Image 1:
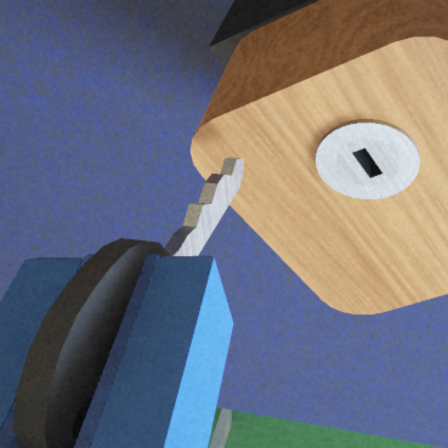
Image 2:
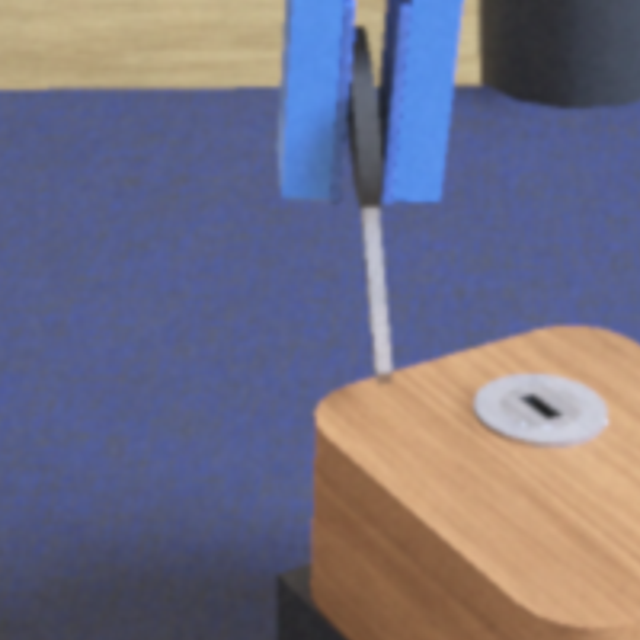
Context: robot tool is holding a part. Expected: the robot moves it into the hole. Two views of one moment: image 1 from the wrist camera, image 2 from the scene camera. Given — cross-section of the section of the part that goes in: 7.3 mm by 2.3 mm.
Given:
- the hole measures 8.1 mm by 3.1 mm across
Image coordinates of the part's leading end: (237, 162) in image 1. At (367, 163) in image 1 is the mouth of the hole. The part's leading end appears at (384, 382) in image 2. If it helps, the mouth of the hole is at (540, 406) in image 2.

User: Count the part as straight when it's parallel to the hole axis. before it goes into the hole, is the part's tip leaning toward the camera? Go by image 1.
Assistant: no

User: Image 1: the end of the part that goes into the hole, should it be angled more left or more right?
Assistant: left

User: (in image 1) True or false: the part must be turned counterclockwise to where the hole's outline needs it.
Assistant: True

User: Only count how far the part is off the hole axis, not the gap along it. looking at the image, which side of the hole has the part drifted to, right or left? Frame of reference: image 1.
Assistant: left

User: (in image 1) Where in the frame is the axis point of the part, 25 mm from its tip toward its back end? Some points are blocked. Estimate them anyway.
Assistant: (178, 252)

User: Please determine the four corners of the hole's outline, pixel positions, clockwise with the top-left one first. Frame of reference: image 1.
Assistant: (351, 152), (365, 147), (383, 173), (370, 178)

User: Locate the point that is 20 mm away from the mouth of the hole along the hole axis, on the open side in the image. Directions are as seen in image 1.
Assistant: (362, 242)

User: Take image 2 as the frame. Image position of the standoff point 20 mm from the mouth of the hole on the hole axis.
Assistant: (552, 296)

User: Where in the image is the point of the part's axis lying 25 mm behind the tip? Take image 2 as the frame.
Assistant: (371, 232)

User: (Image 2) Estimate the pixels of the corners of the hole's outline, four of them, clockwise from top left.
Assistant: (517, 398), (533, 393), (563, 415), (548, 420)

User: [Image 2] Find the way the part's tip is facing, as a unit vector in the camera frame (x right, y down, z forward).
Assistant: [0.09, 0.91, 0.41]

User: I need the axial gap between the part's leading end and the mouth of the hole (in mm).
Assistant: 3

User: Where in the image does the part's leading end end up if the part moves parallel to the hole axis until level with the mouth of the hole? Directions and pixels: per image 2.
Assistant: (383, 400)

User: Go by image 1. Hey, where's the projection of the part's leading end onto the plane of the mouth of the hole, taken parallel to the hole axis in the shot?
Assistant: (242, 150)
